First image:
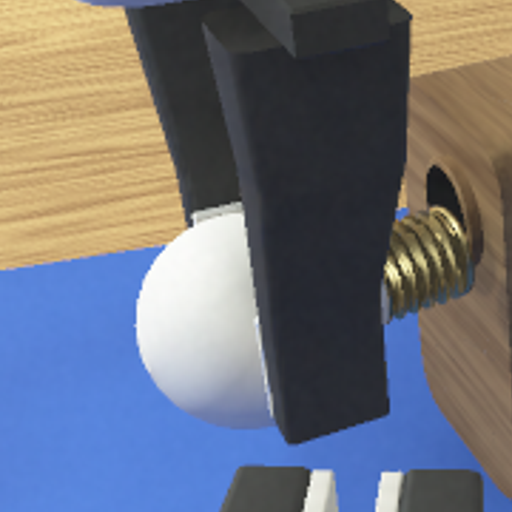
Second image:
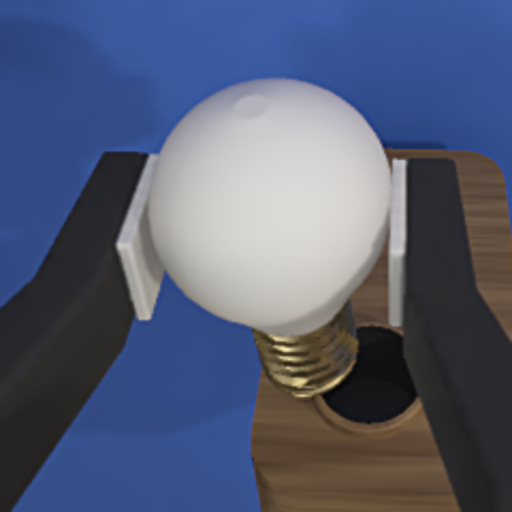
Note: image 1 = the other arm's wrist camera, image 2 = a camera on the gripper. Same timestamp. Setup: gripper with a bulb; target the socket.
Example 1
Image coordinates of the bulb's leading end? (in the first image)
(453, 249)

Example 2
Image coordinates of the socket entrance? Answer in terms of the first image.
(445, 214)

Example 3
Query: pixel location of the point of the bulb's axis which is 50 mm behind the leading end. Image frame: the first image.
(177, 345)

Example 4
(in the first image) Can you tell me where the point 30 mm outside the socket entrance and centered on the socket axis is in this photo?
(287, 257)

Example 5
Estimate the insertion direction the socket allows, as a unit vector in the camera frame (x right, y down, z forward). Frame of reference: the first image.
[0.89, -0.26, 0.38]

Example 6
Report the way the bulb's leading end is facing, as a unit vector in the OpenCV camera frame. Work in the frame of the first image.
[0.84, -0.30, 0.44]

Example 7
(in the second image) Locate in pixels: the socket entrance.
(370, 372)

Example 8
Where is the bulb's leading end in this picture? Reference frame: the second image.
(310, 353)

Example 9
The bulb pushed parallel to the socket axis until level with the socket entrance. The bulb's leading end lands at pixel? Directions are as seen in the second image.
(311, 364)

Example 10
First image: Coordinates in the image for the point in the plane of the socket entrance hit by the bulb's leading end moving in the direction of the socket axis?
(469, 245)

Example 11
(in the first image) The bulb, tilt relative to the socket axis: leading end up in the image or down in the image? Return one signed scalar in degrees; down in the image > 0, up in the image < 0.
-3

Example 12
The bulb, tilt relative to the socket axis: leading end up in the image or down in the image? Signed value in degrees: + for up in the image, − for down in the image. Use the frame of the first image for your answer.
3

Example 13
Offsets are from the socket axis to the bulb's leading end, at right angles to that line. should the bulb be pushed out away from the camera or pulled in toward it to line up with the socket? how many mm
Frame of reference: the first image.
pushed out away from the camera, 8 mm

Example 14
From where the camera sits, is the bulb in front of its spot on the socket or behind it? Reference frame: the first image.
in front

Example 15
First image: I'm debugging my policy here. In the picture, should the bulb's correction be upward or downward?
Upward

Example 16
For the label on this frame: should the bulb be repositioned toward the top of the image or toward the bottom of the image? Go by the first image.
Top

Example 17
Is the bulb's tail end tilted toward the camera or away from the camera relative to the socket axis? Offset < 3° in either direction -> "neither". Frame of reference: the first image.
Toward

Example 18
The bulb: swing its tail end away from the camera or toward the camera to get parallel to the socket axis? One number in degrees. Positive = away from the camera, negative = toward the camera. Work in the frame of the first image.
4
